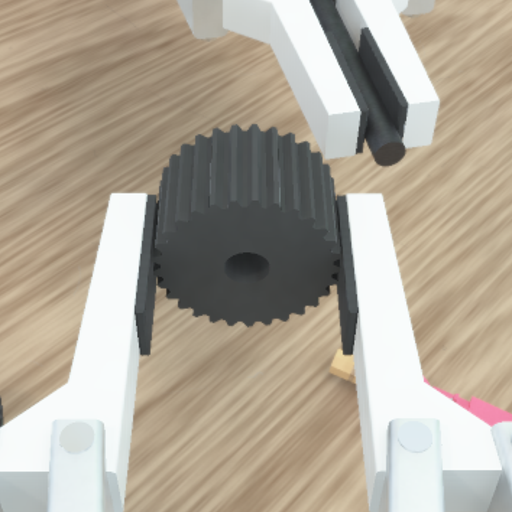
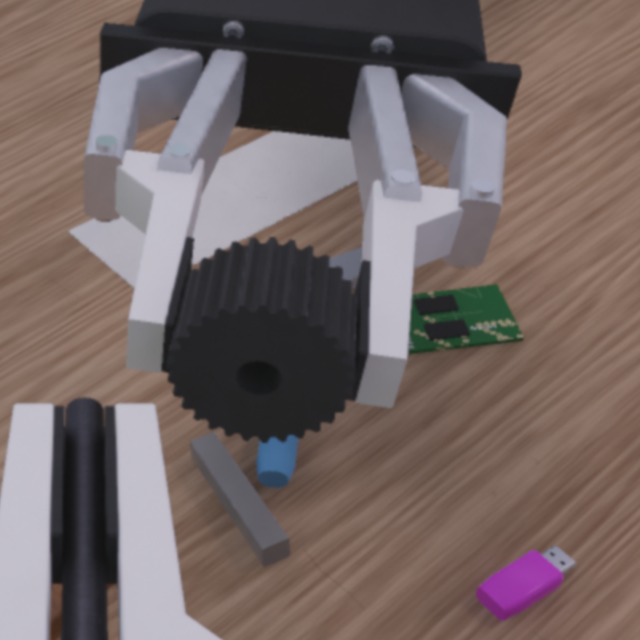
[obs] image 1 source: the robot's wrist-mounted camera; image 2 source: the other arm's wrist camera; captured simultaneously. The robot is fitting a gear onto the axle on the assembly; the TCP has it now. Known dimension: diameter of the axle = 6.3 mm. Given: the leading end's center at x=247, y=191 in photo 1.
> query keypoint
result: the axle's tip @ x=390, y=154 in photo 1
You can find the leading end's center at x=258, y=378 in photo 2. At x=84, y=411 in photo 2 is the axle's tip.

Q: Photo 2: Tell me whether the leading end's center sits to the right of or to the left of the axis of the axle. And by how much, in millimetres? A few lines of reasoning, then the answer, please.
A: Leading end at x=258, y=378, axle at x=84, y=411
Gap along the axis ≈ 6.0 mm
Pushed straight on, it lands at x=263, y=403
Its miss has a component of 178.7 px right
Scale that way ≈ 6.17 px/mm
Offset = 178.7 / 6.17 = 29.0 mm
Answer: 29.0 mm right

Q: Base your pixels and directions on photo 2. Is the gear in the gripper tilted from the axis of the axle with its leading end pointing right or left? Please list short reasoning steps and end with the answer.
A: Leading end at x=258, y=378
10 mm back along its center line: x=264, y=338
If it were straight, that would be at x=251, y=339
The difference has a component of 12.4 px right
At about 5.84 px/mm, that's 12.4 / 5.84 = 2.1 mm
Its tail end leans asin(2.1 / 10) = 12° that way, so its leading end points left
Answer: left
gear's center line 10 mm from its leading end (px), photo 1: x=247, y=231
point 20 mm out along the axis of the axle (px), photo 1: x=426, y=230
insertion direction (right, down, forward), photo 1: [-0.22, -0.70, 0.68]
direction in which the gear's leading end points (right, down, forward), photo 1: [-0.01, -0.69, 0.72]
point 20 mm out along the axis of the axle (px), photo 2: x=84, y=332
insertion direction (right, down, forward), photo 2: [0.00, 0.68, -0.73]
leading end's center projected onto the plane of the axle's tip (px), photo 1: x=240, y=168
